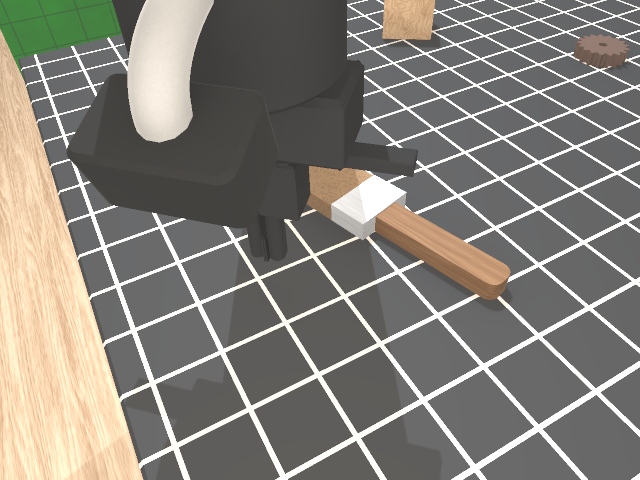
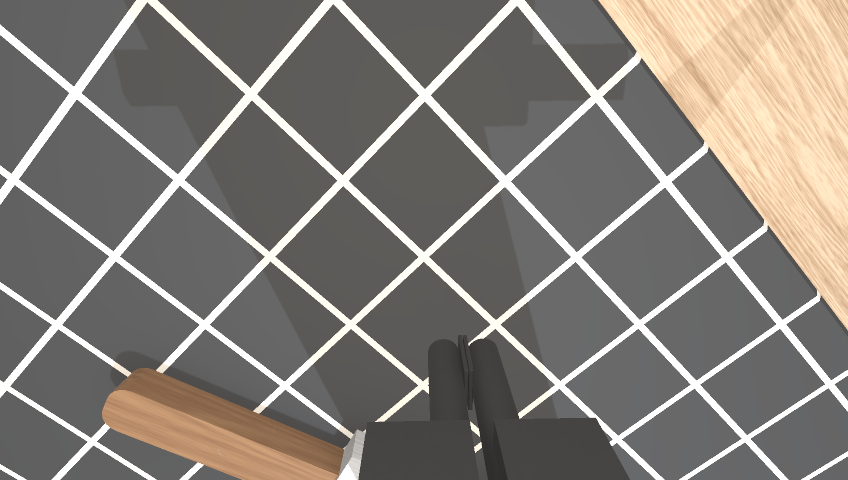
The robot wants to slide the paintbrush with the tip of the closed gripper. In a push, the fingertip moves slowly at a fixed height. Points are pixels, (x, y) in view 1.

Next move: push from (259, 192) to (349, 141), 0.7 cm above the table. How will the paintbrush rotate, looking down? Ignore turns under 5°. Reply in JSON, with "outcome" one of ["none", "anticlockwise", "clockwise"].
{"outcome": "clockwise"}
